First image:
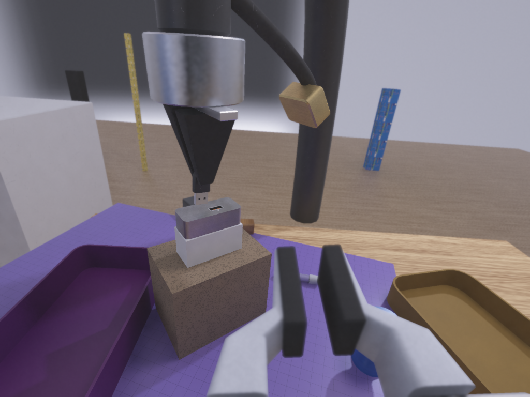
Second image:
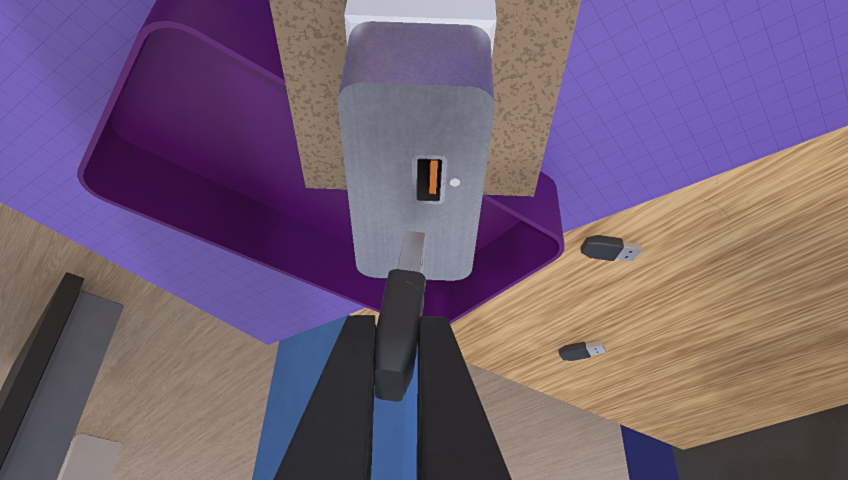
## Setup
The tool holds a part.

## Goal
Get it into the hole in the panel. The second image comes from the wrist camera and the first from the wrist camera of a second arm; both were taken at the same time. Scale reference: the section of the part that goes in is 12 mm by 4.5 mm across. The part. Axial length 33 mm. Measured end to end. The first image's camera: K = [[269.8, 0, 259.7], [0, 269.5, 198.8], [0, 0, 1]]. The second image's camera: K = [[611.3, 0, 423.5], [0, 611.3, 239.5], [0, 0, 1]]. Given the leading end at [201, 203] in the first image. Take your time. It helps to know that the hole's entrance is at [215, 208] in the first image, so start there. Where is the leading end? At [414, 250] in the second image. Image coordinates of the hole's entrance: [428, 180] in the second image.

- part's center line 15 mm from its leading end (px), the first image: [201, 188]
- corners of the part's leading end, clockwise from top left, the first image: [194, 203], [205, 202], [207, 203], [195, 205]
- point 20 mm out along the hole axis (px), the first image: [215, 189]
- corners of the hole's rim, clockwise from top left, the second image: [417, 158], [442, 159], [439, 201], [416, 200]
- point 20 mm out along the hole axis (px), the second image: [426, 260]
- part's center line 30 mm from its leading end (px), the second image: [391, 371]
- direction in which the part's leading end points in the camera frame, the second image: [0.13, -0.72, 0.68]
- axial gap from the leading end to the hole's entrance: 7 mm
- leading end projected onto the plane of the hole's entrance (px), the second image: [415, 224]
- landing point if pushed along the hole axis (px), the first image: [201, 210]
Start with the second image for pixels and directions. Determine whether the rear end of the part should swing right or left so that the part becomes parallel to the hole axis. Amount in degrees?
right, 6 deg
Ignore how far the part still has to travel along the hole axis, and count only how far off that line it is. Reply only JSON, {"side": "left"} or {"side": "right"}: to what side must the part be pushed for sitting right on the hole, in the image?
{"side": "right"}
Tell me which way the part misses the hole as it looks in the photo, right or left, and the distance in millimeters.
Left, 2 millimeters
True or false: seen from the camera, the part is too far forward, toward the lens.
False
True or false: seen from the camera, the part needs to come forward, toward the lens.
True
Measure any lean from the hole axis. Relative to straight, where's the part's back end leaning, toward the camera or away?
It's leaning toward the camera.
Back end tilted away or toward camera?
toward
